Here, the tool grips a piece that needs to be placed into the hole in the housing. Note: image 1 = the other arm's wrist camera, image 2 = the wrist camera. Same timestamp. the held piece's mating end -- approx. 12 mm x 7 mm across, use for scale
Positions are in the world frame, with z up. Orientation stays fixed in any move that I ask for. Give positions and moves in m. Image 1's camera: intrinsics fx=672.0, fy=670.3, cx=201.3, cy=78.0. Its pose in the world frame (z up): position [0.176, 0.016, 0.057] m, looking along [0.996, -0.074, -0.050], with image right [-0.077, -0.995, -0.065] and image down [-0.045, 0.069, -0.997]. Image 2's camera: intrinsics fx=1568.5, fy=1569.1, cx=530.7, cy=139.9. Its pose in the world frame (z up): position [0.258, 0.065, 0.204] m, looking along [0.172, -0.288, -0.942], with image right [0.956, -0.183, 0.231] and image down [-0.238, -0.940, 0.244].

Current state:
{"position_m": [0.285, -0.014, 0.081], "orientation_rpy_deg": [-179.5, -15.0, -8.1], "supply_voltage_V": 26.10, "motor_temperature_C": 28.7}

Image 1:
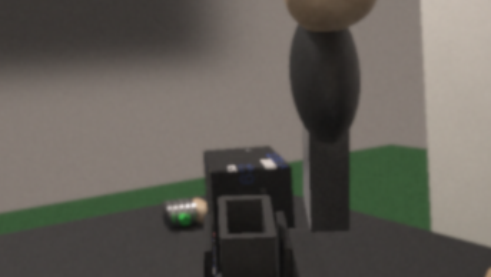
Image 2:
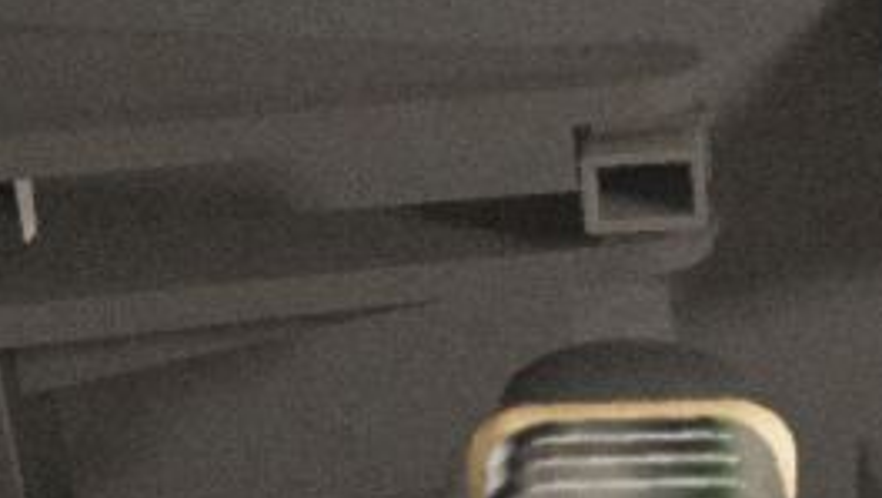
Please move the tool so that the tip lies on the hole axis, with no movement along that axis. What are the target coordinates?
[0.290, 0.000, 0.083]
